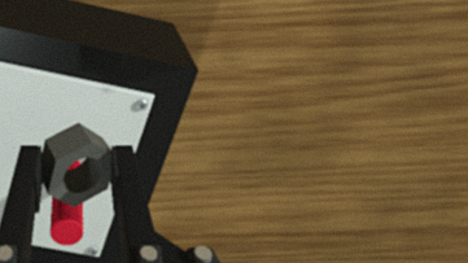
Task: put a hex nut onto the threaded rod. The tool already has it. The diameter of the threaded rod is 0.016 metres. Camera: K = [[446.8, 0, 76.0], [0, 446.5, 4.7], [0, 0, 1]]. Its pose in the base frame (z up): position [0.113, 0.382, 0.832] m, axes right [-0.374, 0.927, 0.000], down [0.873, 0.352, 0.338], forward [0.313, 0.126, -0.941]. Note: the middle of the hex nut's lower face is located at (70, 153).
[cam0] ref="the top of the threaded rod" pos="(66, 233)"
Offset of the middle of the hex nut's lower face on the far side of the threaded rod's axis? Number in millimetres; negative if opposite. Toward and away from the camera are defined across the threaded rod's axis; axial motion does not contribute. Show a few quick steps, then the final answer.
Leading end at (70, 153), threaded rod at (66, 233)
Gap along the axis ≈ 6.0 mm
Pushed straight on, it lands at (70, 144)
Its miss has a component of 89.4 px closer to the camera
Scale that way ≈ 1.82 px/mm
Offset = 89.4 / 1.82 = 49.1 mm
Answer: -49.1

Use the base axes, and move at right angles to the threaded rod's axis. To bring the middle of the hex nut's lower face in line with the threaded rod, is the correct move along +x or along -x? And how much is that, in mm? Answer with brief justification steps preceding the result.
Move right ≈ -0.9 mm, along [-0.35, 0.94, 0.00]
Move farther from the camera ≈ 49.1 mm, along [0.94, 0.35, 0.00]
x: -0.9 × -0.35 + 49.1 × 0.94 = 46.5 mm
Answer: +x, 46.5 mm

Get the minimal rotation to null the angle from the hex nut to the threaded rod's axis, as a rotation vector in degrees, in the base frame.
[20, 7, 0]

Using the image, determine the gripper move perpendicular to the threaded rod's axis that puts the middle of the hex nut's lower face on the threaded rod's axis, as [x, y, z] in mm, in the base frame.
[46.3, 16.5, 0.0]

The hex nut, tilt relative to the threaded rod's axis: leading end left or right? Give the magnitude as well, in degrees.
Left, 21°

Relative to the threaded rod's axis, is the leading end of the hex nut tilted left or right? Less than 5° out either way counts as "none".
Left

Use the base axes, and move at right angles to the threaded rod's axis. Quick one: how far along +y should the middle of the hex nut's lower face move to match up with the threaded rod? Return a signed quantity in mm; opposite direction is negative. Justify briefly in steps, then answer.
Move right ≈ -0.9 mm, along [-0.35, 0.94, 0.00]
Move farther from the camera ≈ 49.1 mm, along [0.94, 0.35, 0.00]
y: -0.9 × 0.94 + 49.1 × 0.35 = 16.3 mm
Answer: 16.3
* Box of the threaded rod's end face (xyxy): [50, 221, 82, 245]
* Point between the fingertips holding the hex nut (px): (76, 163)
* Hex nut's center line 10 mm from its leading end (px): (79, 169)
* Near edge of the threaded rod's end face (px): (66, 221)
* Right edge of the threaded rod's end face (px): (82, 234)
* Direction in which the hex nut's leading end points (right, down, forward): [-0.37, -0.33, 0.87]
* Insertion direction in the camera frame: [0.00, -0.34, 0.94]
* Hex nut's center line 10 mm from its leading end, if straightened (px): (70, 170)
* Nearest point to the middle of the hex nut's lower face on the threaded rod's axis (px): (66, 244)
